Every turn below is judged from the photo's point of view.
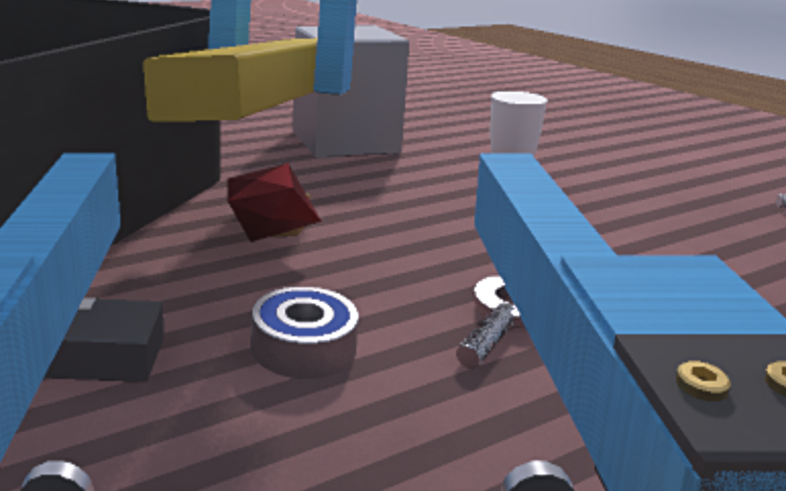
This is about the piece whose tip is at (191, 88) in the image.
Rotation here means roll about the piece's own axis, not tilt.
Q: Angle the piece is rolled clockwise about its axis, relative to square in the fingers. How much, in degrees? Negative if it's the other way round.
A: -7
